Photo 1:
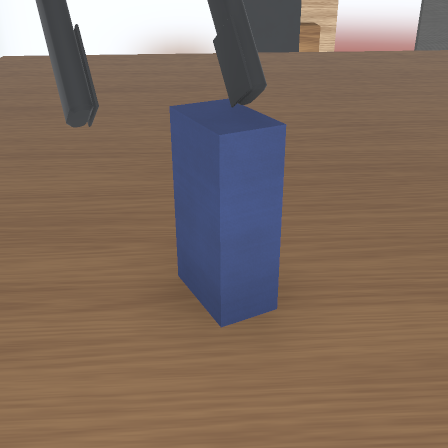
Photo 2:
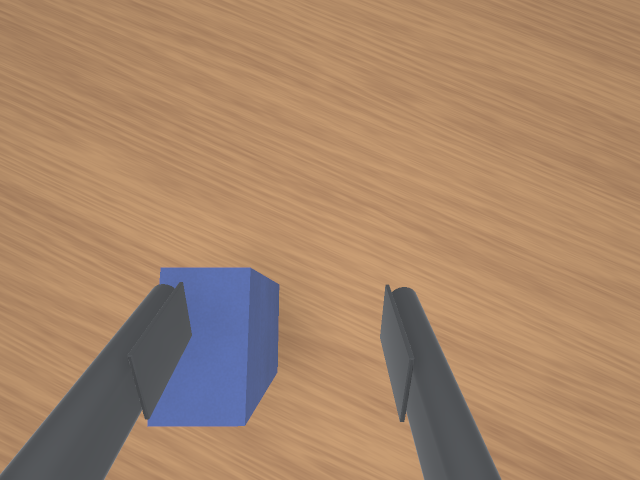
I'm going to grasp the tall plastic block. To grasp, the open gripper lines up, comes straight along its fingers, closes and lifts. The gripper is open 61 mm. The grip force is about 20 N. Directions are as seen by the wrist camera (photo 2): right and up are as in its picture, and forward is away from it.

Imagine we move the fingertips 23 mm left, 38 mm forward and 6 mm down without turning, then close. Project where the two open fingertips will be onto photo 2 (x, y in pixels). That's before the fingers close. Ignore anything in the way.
(167, 305) and (311, 307)

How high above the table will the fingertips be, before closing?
64 mm

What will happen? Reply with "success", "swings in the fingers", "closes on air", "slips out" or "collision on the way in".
success
